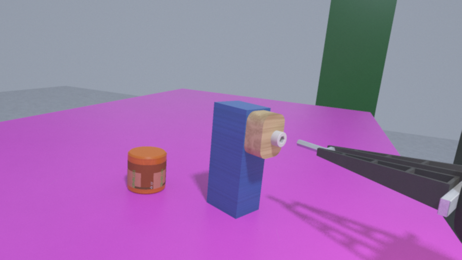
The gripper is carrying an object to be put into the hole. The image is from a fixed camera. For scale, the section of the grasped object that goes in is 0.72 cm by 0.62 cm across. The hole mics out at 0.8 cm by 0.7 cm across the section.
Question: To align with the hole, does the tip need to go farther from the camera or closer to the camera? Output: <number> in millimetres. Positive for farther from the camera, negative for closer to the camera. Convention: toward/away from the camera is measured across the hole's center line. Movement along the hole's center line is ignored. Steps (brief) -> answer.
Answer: Tip at (298, 142), hole at (282, 139)
Gap along the axis ≈ 4.2 mm
Pushed straight in, it lands at (294, 141)
Its miss has a component of 12.5 px farther from the camera
Scale that way ≈ 0.53 px/mm
Offset = 12.5 / 0.53 = 23.6 mm
Final answer: -23.6
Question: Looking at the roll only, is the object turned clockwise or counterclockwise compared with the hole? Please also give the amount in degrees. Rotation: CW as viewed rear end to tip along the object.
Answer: Unclear from this view: probably between 24° clockwise and 35° counterclockwise. A closer look or another angle would help.
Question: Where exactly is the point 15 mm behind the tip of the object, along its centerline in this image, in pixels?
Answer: (310, 146)
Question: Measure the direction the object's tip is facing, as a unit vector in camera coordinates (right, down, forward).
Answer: [-0.72, -0.26, 0.65]
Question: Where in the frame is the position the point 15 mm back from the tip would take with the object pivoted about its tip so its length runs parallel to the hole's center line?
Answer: (310, 146)
